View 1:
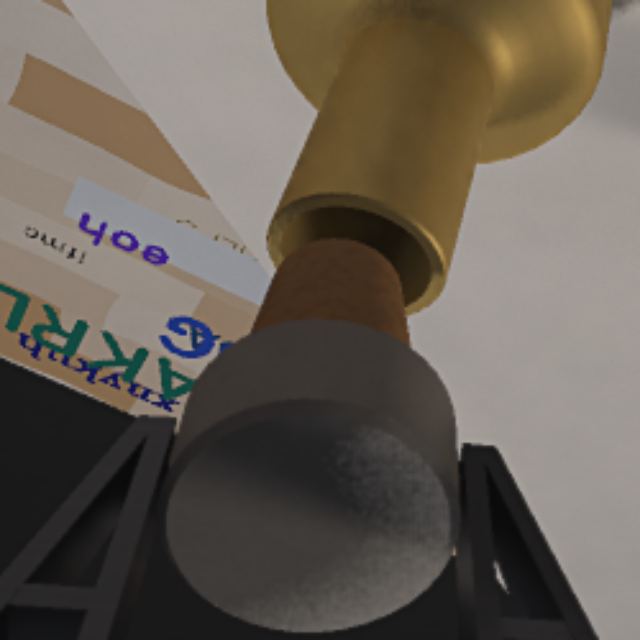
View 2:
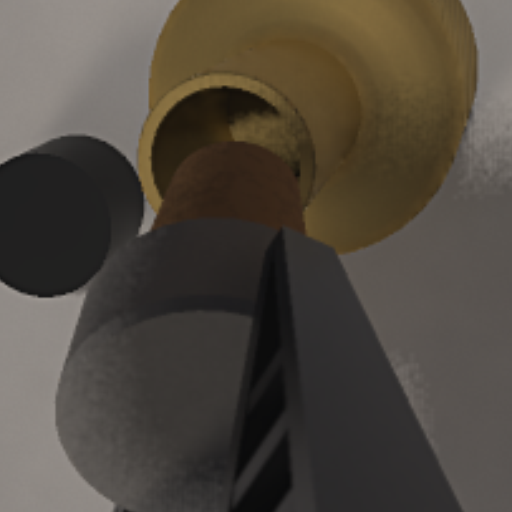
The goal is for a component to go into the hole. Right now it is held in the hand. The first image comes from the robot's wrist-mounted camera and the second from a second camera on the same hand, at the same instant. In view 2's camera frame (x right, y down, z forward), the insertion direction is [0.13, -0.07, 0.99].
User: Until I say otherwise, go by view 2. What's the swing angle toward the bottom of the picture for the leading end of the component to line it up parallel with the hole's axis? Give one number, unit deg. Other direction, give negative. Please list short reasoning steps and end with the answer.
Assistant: Leading end at (234, 197)
30 mm back along its center line: (214, 358)
If it were straight, that would be at (154, 273)
The difference has a component of 89.5 px toward the bottom of the picture
At about 9.54 px/mm, that's 89.5 / 9.54 = 9.4 mm
Its tail end leans asin(9.4 / 30) = 18° that way, so its leading end points toward the top of the picture
So: 18

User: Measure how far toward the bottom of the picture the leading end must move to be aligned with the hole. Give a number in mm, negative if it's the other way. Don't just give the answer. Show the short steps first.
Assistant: Leading end at (234, 197), hole at (224, 162)
Gap along the axis ≈ 9.9 mm
Pushed straight in, it lands at (254, 179)
Its miss has a component of 15.8 px toward the bottom of the picture
Scale that way ≈ 7.18 px/mm
Offset = 15.8 / 7.18 = 2.2 mm
So: -2.2

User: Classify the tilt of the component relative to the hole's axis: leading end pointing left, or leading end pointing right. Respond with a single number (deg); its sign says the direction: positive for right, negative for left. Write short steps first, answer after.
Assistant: Leading end at (234, 197)
30 mm back along its center line: (214, 358)
If it were straight, that would be at (154, 273)
The difference has a component of 52.2 px right
At about 9.46 px/mm, that's 52.2 / 9.46 = 5.5 mm
Its tail end leans asin(5.5 / 30) = 11° that way, so its leading end points left
So: -11

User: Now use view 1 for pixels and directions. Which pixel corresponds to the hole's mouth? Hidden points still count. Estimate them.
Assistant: (355, 261)

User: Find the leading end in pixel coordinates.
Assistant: (336, 295)

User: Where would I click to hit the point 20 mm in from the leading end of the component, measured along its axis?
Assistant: (324, 397)

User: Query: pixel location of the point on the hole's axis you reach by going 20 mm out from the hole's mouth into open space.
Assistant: (313, 383)

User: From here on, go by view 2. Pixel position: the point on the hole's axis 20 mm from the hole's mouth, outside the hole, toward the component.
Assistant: (178, 200)

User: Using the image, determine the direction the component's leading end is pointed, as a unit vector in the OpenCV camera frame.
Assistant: [-0.06, -0.38, 0.92]

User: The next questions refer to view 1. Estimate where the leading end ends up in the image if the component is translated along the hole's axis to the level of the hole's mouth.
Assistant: (356, 238)

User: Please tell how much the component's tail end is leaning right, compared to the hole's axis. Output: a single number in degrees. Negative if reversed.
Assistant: 7

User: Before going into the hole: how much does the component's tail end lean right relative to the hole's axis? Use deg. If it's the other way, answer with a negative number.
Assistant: 7

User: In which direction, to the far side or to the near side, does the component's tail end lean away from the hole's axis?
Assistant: Near side

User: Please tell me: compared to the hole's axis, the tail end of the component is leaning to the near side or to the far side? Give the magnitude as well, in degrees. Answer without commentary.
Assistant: 20 deg to the near side
